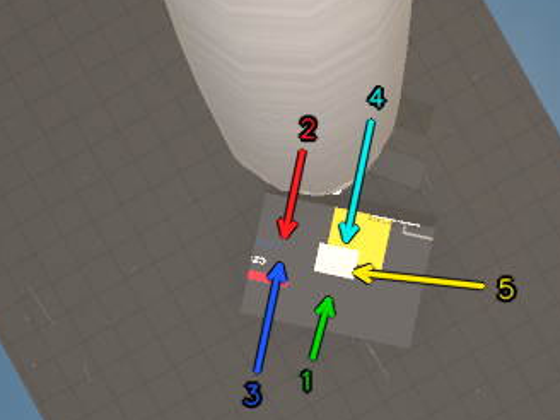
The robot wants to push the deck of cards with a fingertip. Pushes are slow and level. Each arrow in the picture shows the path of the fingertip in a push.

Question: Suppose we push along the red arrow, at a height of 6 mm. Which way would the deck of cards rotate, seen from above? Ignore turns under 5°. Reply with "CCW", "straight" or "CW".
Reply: CCW
